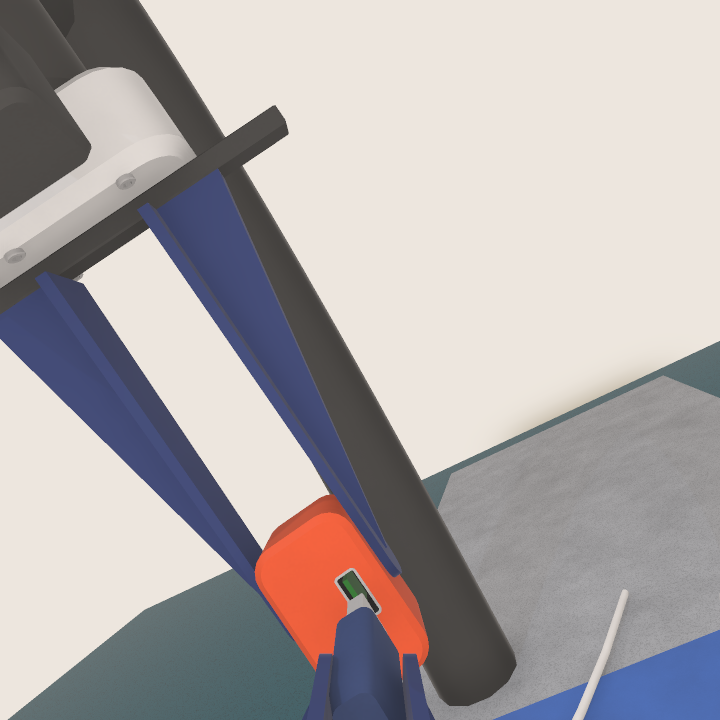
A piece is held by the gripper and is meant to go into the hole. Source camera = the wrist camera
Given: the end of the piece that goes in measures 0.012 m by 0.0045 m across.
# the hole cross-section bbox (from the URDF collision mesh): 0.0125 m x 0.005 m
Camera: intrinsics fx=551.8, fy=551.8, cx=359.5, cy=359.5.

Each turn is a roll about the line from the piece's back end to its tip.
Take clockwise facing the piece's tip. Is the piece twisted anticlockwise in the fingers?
No

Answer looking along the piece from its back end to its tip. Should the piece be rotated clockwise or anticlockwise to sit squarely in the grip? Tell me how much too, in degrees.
32 degrees clockwise

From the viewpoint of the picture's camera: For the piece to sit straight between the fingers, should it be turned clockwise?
Yes
